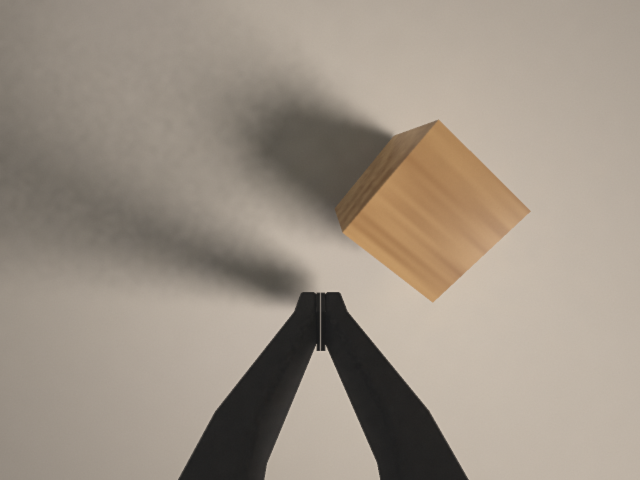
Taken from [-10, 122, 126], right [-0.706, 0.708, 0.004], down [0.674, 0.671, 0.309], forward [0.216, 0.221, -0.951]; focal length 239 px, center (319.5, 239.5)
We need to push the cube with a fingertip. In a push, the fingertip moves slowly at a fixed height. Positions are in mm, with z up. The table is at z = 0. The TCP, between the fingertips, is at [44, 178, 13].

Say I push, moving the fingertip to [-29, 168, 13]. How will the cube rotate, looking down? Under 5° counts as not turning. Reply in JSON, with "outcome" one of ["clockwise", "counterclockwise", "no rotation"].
{"outcome": "counterclockwise"}

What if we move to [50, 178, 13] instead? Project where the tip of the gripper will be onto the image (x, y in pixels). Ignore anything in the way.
[313, 316]
